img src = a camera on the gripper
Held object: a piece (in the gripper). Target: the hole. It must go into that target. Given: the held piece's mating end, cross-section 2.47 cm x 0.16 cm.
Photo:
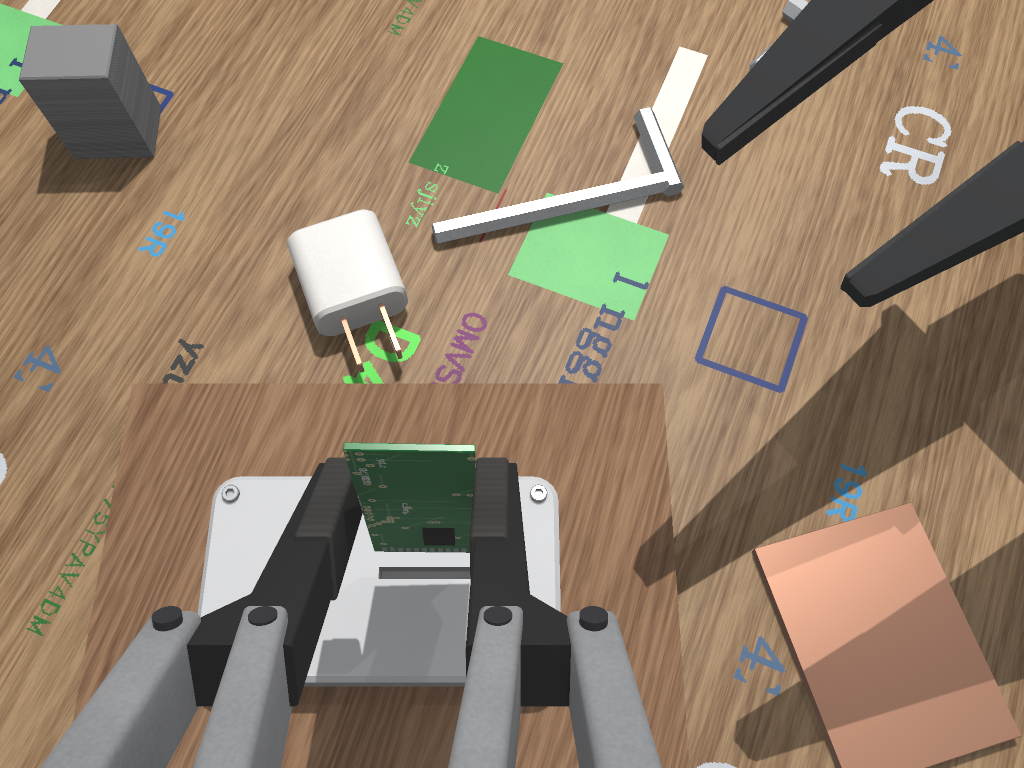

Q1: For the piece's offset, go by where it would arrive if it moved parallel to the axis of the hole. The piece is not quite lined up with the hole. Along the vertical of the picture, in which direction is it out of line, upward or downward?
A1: Upward
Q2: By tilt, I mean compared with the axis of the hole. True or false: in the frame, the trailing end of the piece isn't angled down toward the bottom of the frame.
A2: True
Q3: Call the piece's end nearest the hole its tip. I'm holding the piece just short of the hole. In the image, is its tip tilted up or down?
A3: Down
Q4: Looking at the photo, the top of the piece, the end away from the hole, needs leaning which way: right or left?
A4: left
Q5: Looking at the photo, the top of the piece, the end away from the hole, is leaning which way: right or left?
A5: right
